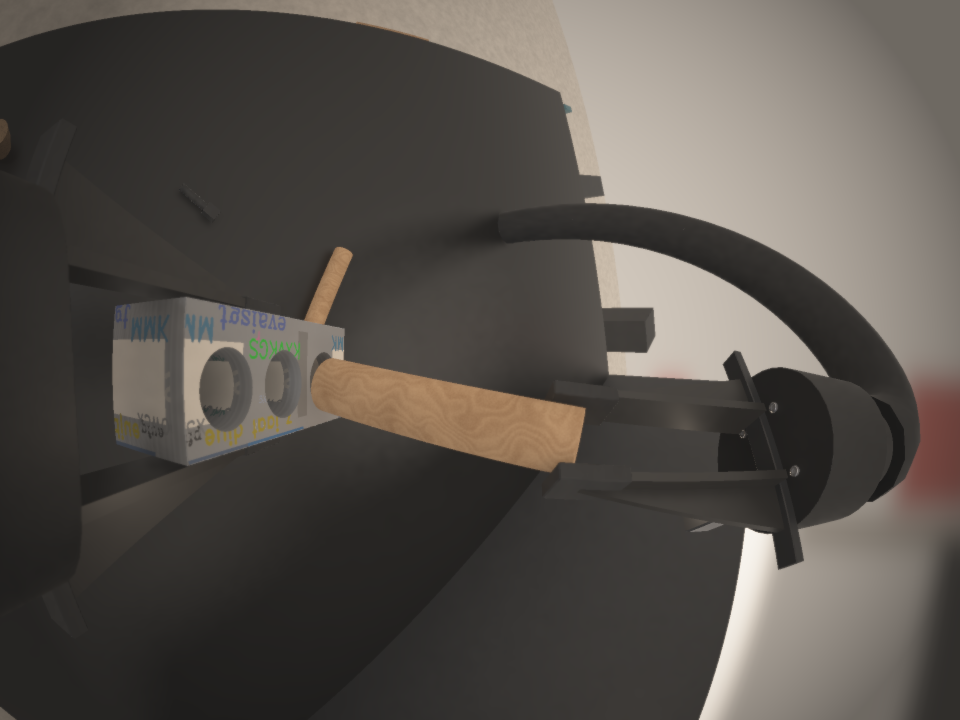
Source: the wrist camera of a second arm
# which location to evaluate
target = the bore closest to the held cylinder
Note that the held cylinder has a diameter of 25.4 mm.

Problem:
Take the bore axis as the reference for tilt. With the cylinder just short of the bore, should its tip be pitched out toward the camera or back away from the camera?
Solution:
Out toward the camera
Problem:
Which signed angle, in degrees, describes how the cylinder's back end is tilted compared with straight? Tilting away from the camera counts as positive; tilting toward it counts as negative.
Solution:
-13.8°
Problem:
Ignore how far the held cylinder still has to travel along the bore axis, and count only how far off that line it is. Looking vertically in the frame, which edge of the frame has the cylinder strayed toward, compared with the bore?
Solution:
The bottom edge
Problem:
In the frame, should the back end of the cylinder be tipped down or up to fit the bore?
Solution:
up
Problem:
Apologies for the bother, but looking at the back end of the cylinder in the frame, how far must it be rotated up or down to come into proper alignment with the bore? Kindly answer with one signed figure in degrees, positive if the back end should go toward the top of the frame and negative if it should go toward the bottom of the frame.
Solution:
+9.0°
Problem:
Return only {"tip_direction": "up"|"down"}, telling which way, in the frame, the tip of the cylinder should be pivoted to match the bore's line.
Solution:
{"tip_direction": "down"}
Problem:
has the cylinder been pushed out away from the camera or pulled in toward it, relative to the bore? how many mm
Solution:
pulled in toward the camera, 2.8 mm
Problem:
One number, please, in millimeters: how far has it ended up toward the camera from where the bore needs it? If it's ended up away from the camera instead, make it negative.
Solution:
+2.8 mm
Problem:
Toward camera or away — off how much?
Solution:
2.8 mm toward the camera.
